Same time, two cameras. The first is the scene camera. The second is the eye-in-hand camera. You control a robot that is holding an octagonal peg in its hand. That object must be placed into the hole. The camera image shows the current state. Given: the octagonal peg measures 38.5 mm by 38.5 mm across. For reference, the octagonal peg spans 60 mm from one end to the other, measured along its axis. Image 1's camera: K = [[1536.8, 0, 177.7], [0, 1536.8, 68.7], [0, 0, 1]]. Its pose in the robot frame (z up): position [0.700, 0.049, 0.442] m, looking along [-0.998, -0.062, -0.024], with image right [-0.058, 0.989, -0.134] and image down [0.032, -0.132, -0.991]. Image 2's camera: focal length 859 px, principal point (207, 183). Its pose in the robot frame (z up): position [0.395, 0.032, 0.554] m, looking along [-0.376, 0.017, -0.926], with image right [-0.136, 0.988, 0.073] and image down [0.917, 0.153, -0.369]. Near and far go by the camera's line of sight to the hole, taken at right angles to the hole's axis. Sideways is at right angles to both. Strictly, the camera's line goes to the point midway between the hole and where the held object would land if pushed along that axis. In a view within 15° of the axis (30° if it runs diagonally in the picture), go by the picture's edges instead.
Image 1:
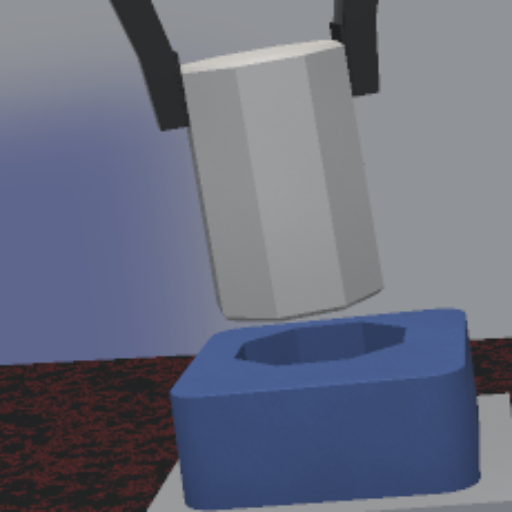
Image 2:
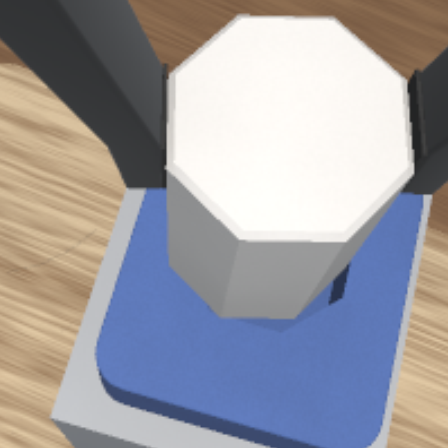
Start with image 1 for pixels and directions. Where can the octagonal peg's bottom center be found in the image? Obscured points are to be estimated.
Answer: (299, 300)

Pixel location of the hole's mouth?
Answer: (320, 342)

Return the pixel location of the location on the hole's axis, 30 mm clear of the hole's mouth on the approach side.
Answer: (304, 220)

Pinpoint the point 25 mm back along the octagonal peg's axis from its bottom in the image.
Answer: (282, 198)

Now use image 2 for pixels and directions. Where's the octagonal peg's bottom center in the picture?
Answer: (256, 232)

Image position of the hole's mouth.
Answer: (266, 240)

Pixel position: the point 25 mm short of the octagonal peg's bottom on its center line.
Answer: (267, 195)

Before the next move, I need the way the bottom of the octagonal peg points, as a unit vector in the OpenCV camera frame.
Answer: [-0.04, 0.35, 0.94]

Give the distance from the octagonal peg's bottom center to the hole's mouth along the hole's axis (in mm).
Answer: 11.2

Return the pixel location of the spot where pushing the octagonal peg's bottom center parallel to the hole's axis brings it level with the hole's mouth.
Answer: (250, 248)

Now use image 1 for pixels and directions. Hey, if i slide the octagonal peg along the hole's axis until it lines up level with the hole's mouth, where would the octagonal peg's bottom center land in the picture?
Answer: (305, 346)

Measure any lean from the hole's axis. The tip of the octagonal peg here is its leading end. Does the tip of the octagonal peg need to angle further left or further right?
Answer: Further left

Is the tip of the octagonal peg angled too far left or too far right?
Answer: Too far right

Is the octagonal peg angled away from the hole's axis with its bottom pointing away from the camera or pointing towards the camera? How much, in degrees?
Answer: 2° away

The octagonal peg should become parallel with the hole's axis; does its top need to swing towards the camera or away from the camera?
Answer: away

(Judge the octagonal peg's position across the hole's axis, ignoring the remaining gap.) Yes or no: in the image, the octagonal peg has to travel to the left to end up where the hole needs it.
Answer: No

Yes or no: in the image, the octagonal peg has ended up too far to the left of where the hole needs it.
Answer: Yes

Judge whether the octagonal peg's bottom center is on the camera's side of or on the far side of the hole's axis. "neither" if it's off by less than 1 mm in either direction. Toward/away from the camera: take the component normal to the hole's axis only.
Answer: camera's side

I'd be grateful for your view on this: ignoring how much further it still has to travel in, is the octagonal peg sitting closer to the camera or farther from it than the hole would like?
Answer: closer

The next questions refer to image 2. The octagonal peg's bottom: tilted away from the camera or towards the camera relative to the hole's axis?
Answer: away

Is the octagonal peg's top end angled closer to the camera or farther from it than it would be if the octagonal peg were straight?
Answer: It's angled closer to the camera.
